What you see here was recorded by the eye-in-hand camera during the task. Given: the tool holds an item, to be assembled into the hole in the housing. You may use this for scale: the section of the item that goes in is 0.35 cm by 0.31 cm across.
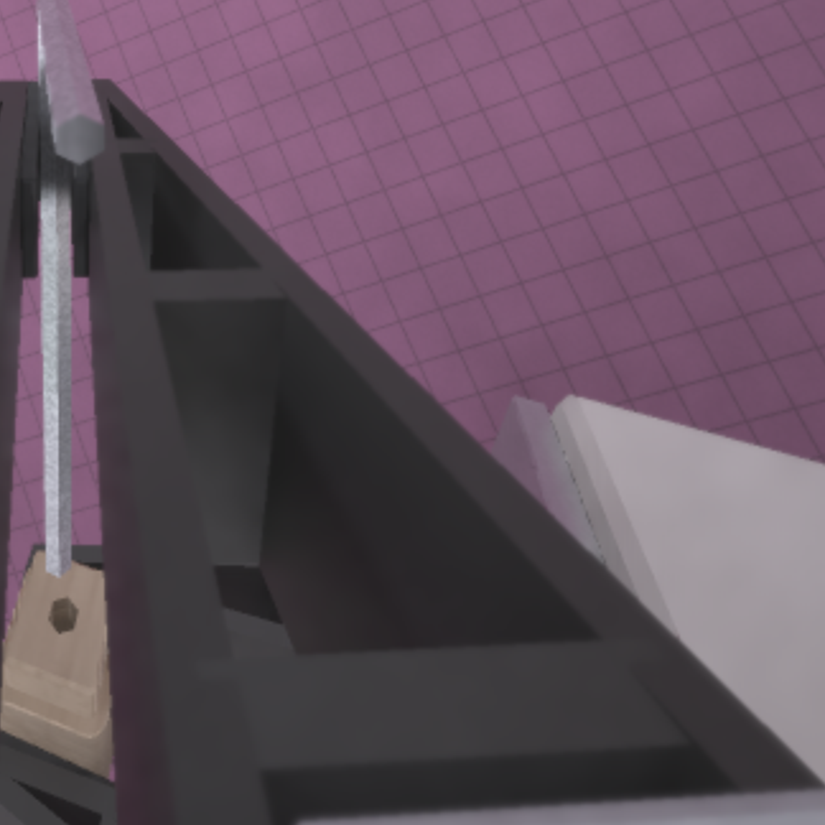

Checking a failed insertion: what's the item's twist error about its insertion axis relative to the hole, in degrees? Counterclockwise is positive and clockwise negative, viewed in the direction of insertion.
22°
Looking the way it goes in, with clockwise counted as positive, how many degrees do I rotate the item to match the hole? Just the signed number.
+22
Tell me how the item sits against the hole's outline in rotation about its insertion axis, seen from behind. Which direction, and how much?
Counterclockwise, 22 degrees
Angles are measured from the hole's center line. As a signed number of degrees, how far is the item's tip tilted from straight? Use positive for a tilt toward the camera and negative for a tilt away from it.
+5°
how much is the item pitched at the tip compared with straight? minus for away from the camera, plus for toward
+5°
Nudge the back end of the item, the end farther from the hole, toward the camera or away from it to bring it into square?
Toward the camera
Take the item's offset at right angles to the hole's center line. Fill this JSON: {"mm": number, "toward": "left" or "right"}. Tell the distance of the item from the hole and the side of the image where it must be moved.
{"mm": 0.6, "toward": "right"}
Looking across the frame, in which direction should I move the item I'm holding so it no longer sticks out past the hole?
To the right.
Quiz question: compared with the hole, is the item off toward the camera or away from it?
Away from it
